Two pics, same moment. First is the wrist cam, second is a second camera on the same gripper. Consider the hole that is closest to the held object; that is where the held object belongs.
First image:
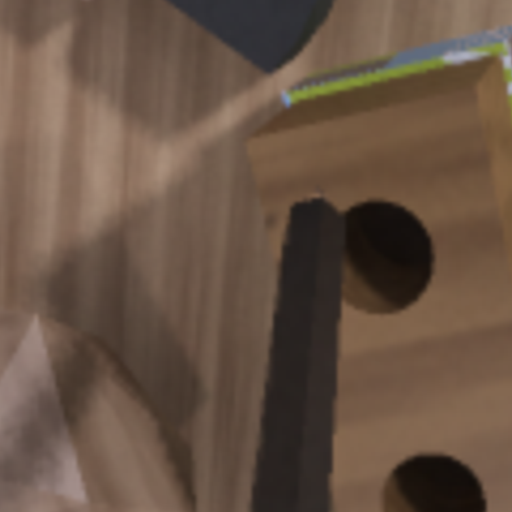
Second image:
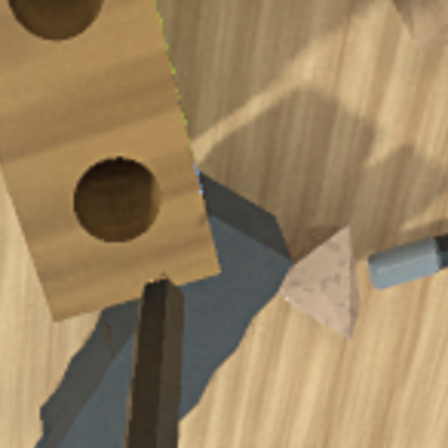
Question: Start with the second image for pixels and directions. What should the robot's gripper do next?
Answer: Tilt the held object's tail end 6.7° right and 10.5° farther from the camera, pivoting on its leading end. Move the held object 4 mm left and 10 mm closer to the camera. Then push it straight in.
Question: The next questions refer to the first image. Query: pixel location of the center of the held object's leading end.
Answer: (318, 191)
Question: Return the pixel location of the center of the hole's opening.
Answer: (378, 258)
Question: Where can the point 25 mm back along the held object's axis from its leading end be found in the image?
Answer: (310, 271)
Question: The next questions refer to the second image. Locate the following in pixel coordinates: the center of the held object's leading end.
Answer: (163, 274)
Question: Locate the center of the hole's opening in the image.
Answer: (117, 201)
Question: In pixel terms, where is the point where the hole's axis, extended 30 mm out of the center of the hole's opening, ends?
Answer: (138, 295)
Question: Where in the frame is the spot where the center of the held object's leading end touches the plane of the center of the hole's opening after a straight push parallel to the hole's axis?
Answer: (157, 252)
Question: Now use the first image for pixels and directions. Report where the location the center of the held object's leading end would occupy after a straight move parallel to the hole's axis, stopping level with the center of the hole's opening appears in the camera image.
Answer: (328, 179)
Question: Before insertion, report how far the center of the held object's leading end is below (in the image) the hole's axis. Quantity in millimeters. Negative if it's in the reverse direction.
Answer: -9
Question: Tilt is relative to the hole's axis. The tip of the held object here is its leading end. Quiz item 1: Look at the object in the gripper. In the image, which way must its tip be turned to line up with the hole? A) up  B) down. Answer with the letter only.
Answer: B
